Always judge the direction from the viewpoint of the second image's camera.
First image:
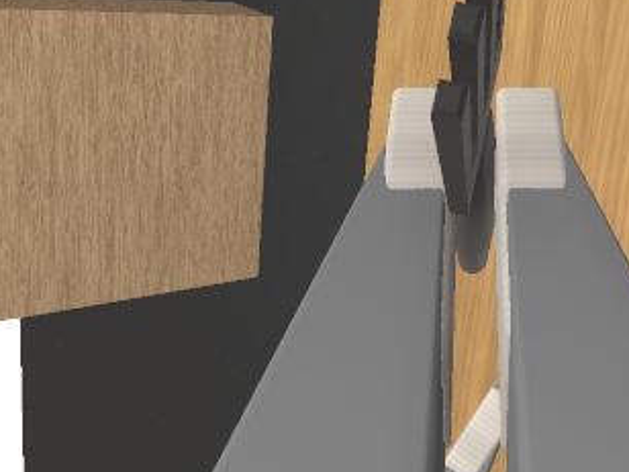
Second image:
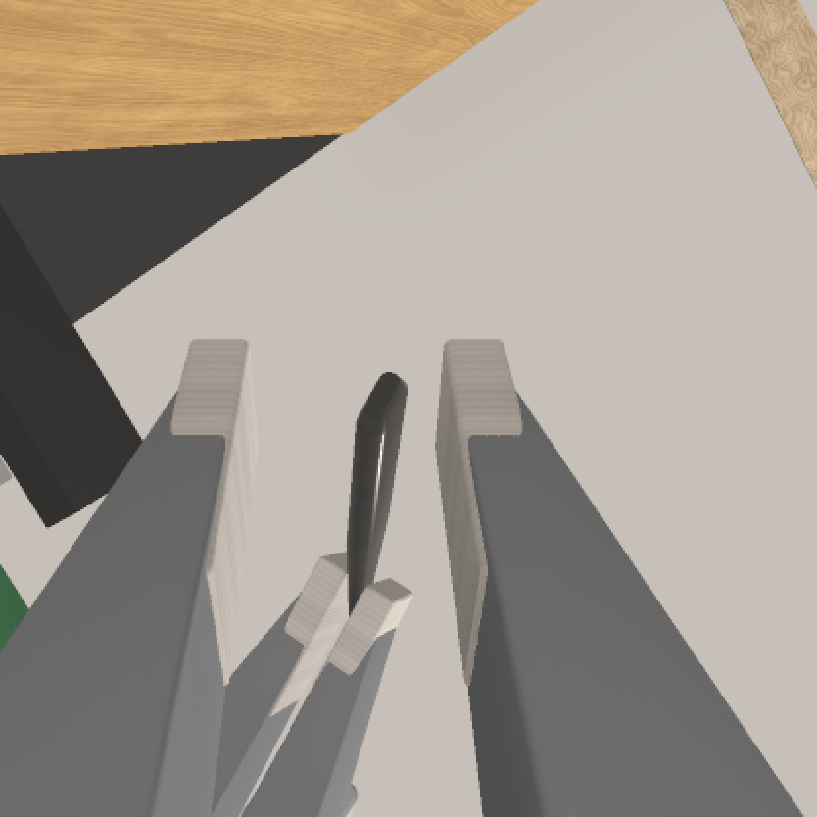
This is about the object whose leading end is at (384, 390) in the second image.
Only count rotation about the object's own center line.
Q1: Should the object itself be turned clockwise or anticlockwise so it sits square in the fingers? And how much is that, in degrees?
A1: 11 degrees clockwise

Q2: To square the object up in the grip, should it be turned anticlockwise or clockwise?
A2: clockwise
